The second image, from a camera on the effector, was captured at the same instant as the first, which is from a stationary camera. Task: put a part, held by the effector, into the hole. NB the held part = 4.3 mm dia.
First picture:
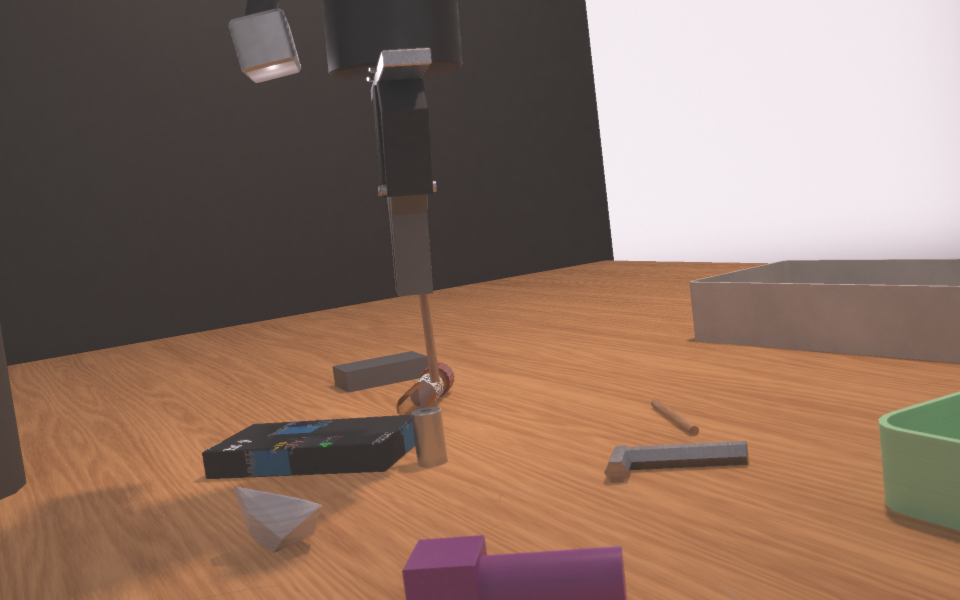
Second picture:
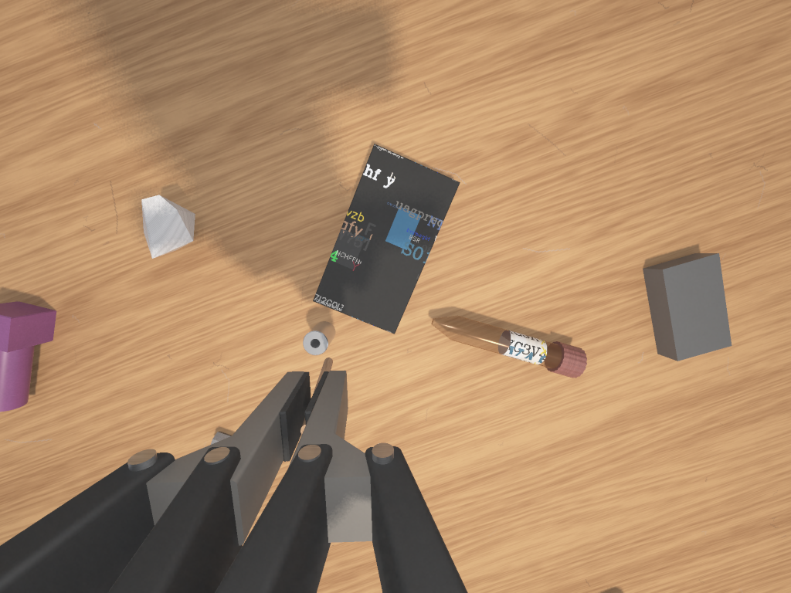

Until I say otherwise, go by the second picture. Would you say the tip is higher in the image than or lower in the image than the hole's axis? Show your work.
Tip at (328, 361), hole at (315, 343)
Gap along the axis ≈ 10.3 mm
Pushed straight in, it lands at (332, 354)
Its miss has a component of 11.6 px down in the image
Scale that way ≈ 1.81 px/mm
Offset = 11.6 / 1.81 = 6.4 mm
=> Lower

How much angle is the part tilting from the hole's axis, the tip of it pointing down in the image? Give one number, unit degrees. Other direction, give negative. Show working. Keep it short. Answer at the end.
Tip at (328, 361)
10 mm back along its center line: (326, 369)
If it were straight, that would be at (324, 369)
The difference has a component of 0.0 px down in the image
At about 2.04 px/mm, that's 0.0 / 2.04 = 0.0 mm
Its rear end leans asin(0.0 / 10) = 0° that way
=> 0

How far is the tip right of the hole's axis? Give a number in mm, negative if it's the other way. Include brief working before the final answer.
Tip at (328, 361), hole at (315, 343)
Gap along the axis ≈ 10.3 mm
Pushed straight in, it lands at (332, 354)
Its miss has a component of 16.7 px right
Scale that way ≈ 1.88 px/mm
Offset = 16.7 / 1.88 = 8.9 mm
=> +8.9

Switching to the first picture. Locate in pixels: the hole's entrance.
(425, 410)

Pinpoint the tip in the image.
(435, 382)

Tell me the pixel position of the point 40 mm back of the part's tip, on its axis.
(423, 294)

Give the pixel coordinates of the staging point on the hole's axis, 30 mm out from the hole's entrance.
(416, 344)

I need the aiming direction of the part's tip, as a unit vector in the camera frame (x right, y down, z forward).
[0.13, 0.99, 0.03]

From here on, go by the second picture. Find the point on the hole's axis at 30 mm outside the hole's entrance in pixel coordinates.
(298, 363)

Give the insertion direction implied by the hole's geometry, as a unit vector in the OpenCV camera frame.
[-0.02, -0.14, 0.99]

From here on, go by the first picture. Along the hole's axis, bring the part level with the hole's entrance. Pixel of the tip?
(438, 404)
